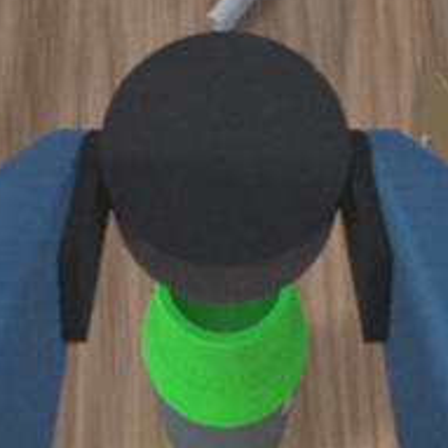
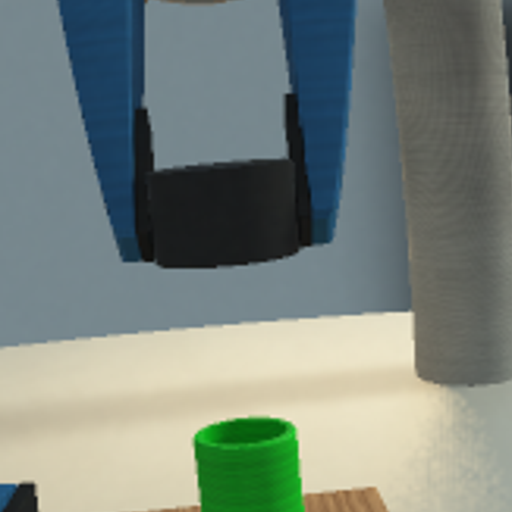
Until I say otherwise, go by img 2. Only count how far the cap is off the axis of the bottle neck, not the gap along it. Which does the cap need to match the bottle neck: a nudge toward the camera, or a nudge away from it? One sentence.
It needs a nudge away from the camera.
